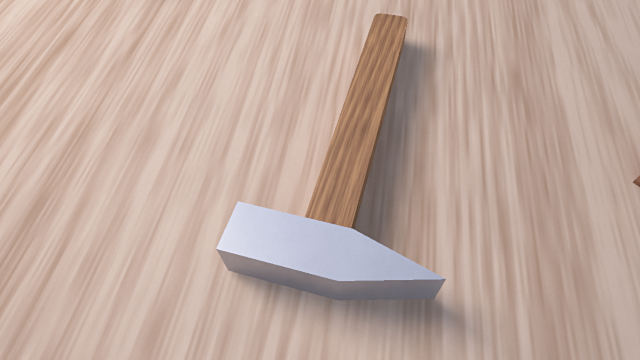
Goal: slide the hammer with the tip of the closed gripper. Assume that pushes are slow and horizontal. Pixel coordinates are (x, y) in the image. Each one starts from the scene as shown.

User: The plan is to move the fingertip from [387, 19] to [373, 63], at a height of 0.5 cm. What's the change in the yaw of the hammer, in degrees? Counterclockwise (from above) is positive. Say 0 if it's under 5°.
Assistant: 0

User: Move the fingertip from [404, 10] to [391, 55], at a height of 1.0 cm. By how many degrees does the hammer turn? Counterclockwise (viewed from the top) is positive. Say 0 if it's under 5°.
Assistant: 0
